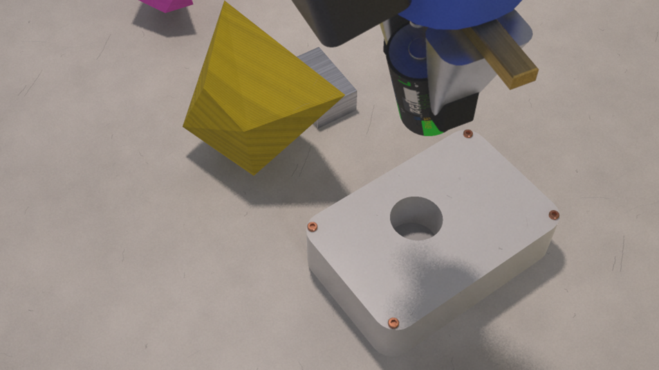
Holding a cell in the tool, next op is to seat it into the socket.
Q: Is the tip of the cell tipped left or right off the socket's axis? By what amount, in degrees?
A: Right, 7°
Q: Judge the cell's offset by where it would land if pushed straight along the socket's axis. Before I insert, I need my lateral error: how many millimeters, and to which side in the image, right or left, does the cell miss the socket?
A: 1.3 mm, left
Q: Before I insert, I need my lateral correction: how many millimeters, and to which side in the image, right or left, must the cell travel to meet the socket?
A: 1.3 mm, right
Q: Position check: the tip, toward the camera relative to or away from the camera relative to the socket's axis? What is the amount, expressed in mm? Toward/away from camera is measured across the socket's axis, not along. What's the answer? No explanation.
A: Toward, 6.6 mm
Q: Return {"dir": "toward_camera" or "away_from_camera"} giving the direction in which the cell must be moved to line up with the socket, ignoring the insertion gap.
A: {"dir": "away_from_camera"}
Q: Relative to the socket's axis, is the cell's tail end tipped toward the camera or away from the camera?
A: Toward
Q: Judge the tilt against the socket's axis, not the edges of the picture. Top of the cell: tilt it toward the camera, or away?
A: Away
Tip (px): [429, 108]
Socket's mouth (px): [416, 218]
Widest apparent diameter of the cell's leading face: 62 px
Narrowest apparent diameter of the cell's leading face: 56 px
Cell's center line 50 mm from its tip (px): [421, 49]
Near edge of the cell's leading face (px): [426, 136]
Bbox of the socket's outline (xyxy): [389, 196, 442, 240]
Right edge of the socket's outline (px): [442, 222]
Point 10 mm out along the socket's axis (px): [418, 207]
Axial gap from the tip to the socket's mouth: 92.9 mm
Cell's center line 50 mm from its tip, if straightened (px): [442, 18]
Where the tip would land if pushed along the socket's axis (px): [412, 228]
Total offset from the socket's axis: 6.8 mm
